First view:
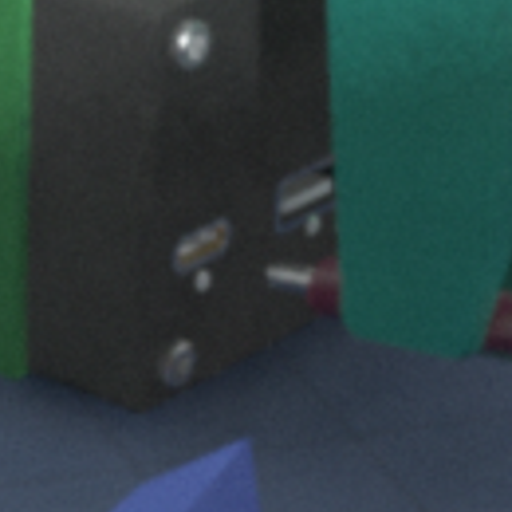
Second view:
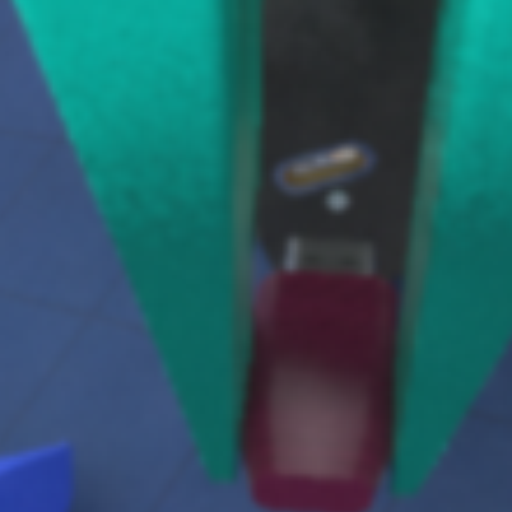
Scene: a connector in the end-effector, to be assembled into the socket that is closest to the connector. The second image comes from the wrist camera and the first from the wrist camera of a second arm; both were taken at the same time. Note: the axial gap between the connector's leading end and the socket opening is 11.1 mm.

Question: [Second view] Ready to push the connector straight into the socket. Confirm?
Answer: Not yet. Swing the connector's tail end 3° right and 6° away from the camera, pivoting on its tip. Turn it 22° counterclockwise, as seen from its tail end. Shift the connector 0.8 mm left. Then slide it straight in.
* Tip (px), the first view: (287,276)
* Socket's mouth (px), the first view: (201,246)
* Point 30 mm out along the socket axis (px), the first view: (433,326)
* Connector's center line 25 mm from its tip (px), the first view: (486,319)
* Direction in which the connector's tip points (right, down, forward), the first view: [-0.71, -0.20, 0.67]
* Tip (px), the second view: (331,248)
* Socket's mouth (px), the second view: (324,168)
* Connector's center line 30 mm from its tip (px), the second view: (313,475)
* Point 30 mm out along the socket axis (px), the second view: (322,398)
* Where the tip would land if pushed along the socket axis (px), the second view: (331,169)
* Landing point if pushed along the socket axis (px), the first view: (205,248)
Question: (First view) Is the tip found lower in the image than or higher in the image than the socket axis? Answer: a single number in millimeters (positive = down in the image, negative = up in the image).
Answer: +0.1
